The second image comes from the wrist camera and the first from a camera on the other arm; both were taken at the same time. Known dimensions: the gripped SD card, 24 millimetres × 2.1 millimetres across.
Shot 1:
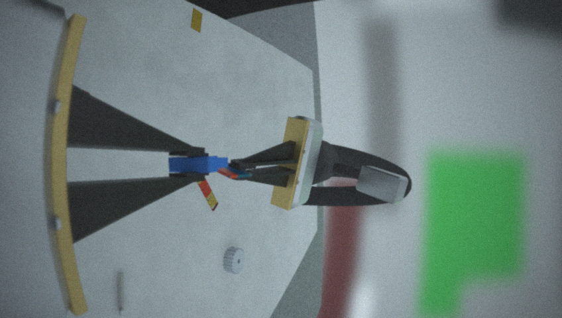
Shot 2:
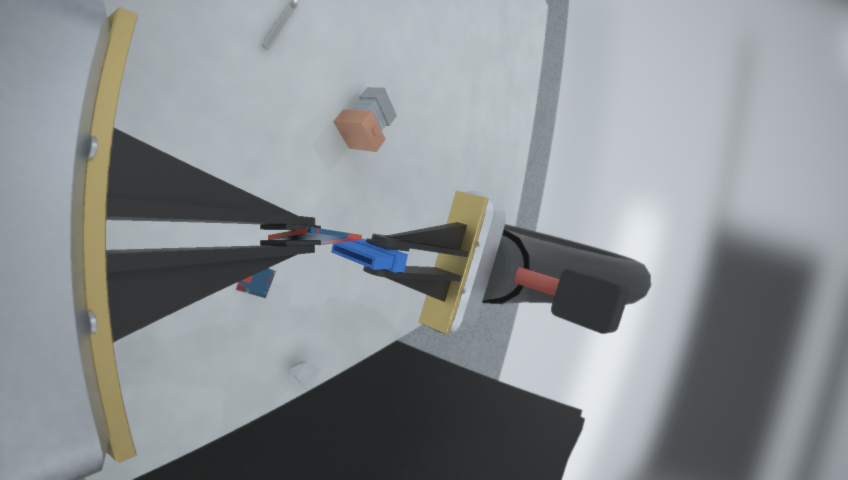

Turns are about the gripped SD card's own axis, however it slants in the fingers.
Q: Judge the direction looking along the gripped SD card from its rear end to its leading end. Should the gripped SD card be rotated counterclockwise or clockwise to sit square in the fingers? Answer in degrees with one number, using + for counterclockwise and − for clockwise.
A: -7

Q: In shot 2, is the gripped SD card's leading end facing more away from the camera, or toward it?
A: Away

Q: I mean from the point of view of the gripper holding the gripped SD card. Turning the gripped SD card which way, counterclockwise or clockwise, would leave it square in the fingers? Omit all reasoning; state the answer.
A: Clockwise
